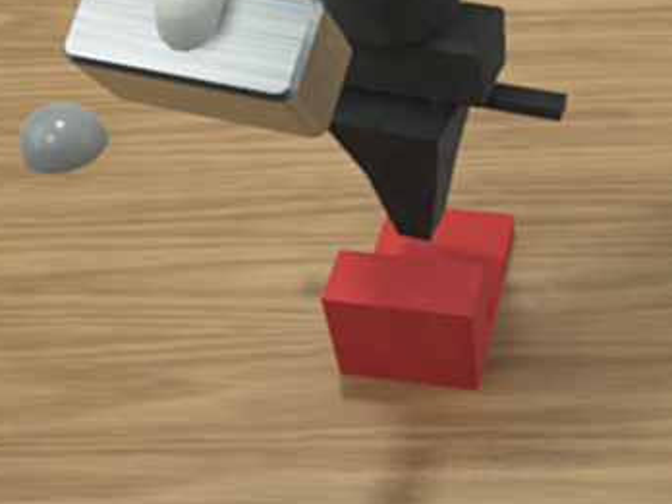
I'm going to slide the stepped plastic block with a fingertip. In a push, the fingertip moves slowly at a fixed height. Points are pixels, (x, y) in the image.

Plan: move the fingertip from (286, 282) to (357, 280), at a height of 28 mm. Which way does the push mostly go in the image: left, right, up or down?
right

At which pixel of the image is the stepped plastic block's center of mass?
(421, 300)

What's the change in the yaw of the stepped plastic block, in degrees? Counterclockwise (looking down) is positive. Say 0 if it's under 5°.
0
